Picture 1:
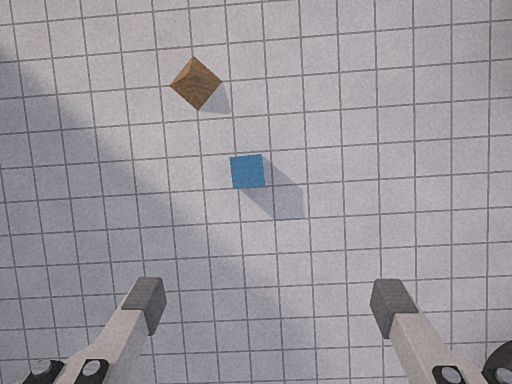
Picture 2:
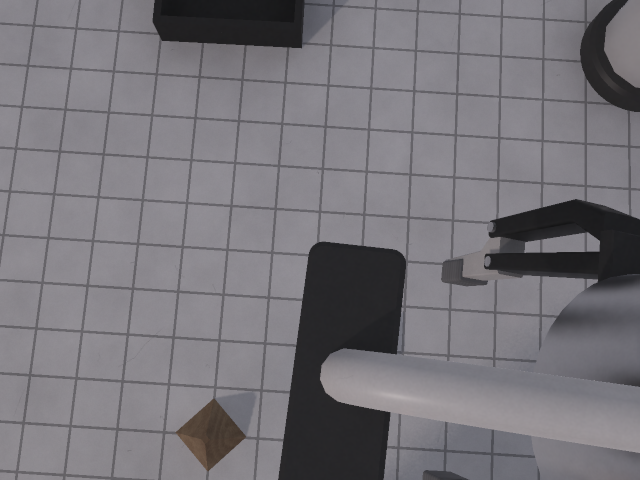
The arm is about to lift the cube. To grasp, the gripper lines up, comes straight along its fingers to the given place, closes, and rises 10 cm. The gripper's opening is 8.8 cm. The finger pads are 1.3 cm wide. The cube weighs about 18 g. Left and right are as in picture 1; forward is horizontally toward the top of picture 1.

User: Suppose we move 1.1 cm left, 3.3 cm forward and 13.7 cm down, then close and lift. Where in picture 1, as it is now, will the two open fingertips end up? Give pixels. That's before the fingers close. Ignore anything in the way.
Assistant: (205, 188) and (303, 188)

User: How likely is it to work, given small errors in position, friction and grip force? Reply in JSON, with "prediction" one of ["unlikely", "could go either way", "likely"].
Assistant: {"prediction": "could go either way"}
